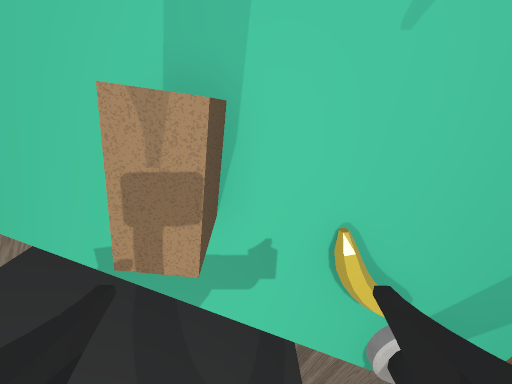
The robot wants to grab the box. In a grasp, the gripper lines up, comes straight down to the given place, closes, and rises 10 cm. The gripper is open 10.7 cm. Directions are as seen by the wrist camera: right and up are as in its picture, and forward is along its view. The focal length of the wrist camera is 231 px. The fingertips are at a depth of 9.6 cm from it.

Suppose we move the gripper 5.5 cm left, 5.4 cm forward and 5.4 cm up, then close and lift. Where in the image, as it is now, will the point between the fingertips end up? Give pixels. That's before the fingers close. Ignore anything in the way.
(164, 170)

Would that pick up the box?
Yes.
